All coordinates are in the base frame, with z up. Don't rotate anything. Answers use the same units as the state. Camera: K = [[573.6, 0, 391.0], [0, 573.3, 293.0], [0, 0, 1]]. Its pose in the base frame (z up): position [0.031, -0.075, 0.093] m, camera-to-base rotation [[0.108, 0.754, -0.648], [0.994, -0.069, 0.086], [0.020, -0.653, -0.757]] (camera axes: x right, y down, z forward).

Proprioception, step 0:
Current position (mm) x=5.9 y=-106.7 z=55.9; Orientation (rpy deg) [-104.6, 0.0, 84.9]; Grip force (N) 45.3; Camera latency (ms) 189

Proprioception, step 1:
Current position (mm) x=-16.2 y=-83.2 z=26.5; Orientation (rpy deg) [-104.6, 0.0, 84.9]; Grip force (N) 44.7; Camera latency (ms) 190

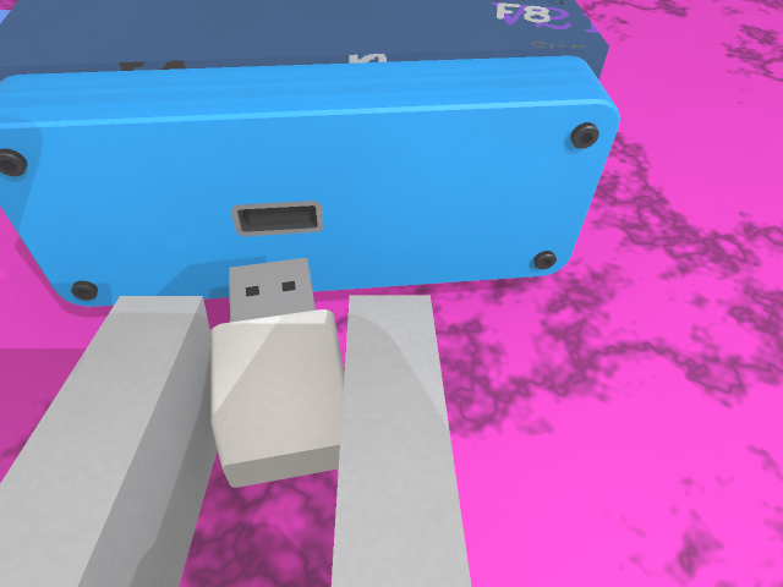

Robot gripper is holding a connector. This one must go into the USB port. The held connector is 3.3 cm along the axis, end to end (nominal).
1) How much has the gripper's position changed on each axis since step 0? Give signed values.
x=-22.1 y=23.5 z=-29.4
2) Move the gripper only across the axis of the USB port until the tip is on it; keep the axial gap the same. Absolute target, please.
x=-16.2 y=-81.7 z=30.0
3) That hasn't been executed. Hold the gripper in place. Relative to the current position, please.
x=0.0 y=0.0 z=0.0
